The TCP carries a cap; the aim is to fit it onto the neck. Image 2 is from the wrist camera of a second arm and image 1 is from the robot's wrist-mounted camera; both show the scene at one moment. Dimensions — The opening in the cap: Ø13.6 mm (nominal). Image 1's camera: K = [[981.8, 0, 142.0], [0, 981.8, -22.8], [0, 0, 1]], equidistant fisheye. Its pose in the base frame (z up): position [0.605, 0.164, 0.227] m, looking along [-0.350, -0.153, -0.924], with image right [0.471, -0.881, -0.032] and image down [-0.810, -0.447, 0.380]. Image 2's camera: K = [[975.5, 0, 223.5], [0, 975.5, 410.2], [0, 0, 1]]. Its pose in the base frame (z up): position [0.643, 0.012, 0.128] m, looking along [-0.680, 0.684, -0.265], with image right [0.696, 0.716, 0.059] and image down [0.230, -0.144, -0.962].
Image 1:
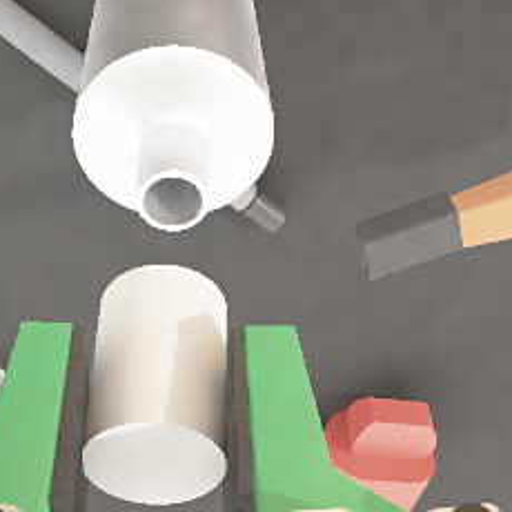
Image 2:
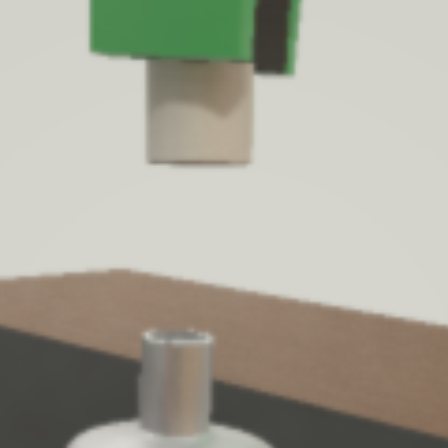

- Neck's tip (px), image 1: [172, 202]
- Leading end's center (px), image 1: [163, 308]
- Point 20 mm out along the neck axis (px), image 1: [171, 281]
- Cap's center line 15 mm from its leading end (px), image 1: [158, 390]
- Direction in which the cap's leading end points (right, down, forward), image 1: [0.06, -0.44, 0.90]
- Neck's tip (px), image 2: [178, 336]
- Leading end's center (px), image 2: [199, 164]
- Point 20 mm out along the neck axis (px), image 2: [184, 214]
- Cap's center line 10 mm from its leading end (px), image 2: [199, 99]
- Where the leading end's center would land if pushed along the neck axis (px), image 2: [190, 336]
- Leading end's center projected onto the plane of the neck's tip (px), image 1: [166, 193]
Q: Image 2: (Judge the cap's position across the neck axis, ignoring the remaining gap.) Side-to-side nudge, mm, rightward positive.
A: -2.0 mm
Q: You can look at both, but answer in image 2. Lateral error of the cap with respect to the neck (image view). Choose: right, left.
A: Right
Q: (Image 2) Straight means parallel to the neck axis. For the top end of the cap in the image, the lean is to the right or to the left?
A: left
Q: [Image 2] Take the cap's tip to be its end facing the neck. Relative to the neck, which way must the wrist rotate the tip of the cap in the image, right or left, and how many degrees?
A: Left, 3 degrees
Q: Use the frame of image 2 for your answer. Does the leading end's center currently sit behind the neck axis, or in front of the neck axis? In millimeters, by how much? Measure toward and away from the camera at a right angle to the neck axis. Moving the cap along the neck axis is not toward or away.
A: 0.4 mm behind
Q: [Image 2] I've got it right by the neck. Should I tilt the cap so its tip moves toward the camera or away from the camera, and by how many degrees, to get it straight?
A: Tip away from the camera, 3°
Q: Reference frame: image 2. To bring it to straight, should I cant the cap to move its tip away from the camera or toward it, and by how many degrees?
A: Tip away from the camera, 3°
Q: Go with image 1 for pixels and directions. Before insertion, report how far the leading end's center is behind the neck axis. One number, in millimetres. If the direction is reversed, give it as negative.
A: -1.8
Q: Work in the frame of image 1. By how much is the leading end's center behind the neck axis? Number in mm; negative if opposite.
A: -1.8
